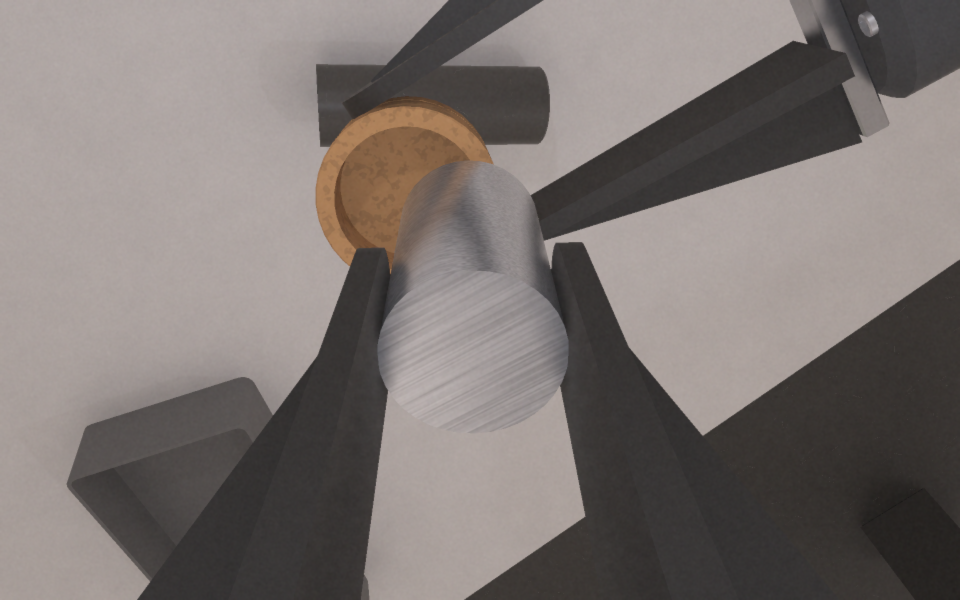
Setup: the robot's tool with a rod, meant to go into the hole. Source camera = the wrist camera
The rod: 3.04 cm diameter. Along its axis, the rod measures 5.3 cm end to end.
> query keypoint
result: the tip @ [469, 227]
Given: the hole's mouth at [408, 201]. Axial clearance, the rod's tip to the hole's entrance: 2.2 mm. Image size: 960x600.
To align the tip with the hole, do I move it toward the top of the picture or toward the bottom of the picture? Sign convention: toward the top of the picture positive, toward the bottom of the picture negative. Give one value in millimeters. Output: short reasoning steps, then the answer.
Tip at [469, 227], hole at [408, 201]
Gap along the axis ≈ 2.2 mm
Pushed straight in, it lands at [468, 224]
Its miss has a component of 23.8 px toward the bottom of the picture
Scale that way ≈ 4.4 px/mm
Offset = 23.8 / 4.4 = 5.4 mm
Answer: +5.4
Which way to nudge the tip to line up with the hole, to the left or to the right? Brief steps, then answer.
Tip at [469, 227], hole at [408, 201]
Gap along the axis ≈ 2.2 mm
Pushed straight in, it lands at [468, 224]
Its miss has a component of 59.7 px to the right
Scale that way ≈ 4.51 px/mm
Offset = 59.7 / 4.51 = 13.2 mm
Answer: Left
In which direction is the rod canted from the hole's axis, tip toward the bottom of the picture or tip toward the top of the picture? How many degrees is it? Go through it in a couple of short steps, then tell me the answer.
Tip at [469, 227]
50 mm back along its center line: [473, 345]
If it were straight, that would be at [484, 308]
The difference has a component of 37.5 px toward the bottom of the picture
At about 5.75 px/mm, that's 37.5 / 5.75 = 6.5 mm
Its back end leans asin(6.5 / 50) = 7° that way, so its tip points toward the top of the picture
Answer: Up, 7 deg
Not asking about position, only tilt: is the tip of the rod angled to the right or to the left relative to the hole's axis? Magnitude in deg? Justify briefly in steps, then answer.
Tip at [469, 227]
50 mm back along its center line: [473, 345]
If it were straight, that would be at [484, 308]
The difference has a component of 11.8 px to the left
At about 6.21 px/mm, that's 11.8 / 6.21 = 1.9 mm
Its back end leans asin(1.9 / 50) = 2° that way, so its tip points to the right
Answer: Right, 2 deg
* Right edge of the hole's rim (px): [482, 200]
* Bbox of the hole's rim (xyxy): [334, 126, 481, 271]
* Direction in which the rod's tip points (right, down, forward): [-0.03, -0.47, 0.88]
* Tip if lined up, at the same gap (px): [408, 203]
